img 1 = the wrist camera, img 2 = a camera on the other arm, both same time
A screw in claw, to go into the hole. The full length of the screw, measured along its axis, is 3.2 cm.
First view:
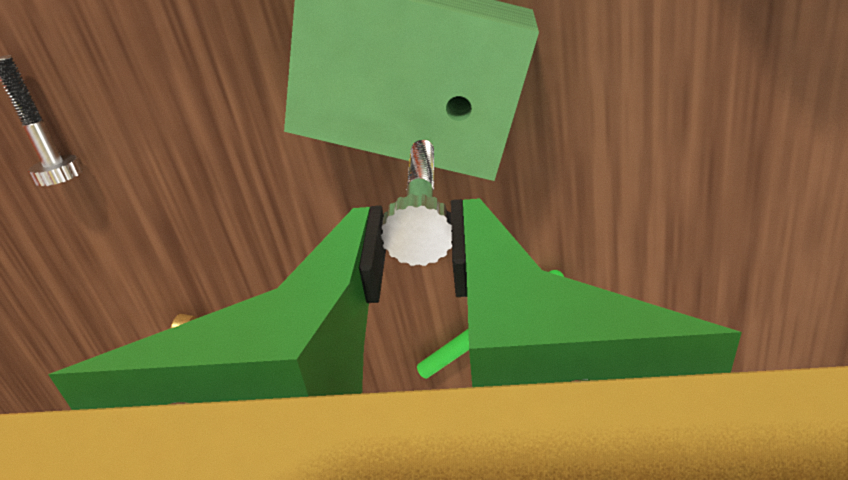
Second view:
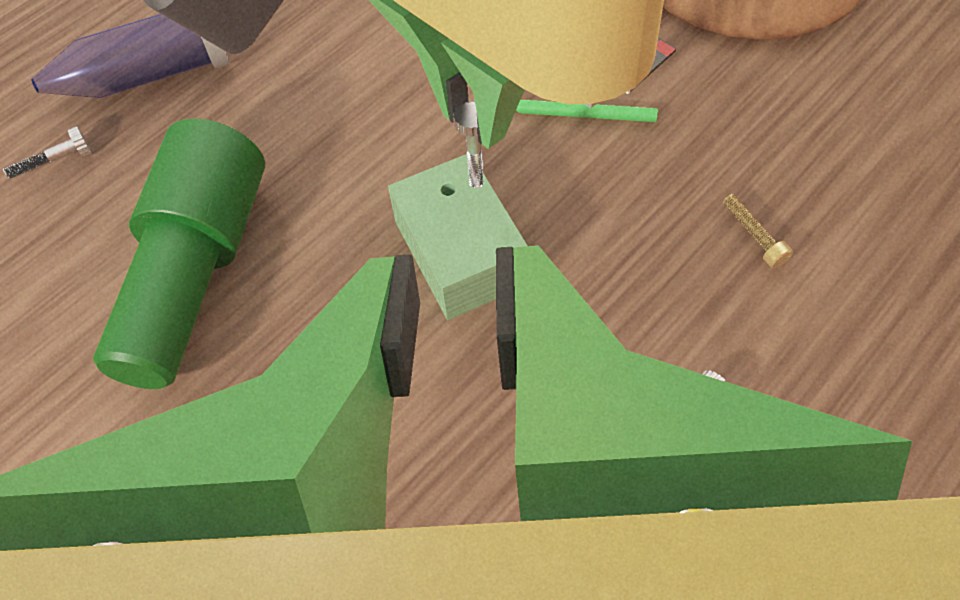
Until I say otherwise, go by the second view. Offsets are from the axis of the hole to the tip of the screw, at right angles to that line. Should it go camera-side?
No.
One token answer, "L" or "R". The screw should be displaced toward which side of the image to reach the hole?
L
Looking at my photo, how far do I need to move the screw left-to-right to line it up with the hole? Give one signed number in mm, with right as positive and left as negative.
-10.1 mm
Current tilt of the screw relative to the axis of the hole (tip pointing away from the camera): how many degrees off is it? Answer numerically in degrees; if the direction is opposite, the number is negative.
-6
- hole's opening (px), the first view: (458, 108)
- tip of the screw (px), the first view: (422, 149)
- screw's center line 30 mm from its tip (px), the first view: (417, 229)
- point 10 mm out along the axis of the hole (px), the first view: (455, 125)
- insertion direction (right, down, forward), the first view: [0.09, -0.52, 0.85]
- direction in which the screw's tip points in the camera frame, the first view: [0.01, -0.57, 0.82]
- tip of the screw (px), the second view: (476, 183)
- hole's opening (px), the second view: (448, 189)
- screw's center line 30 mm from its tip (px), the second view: (472, 119)
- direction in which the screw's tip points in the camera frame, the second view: [0.04, 0.57, 0.82]
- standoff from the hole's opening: 0.48 cm
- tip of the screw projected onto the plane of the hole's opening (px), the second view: (476, 191)
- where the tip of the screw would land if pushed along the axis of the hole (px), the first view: (424, 140)
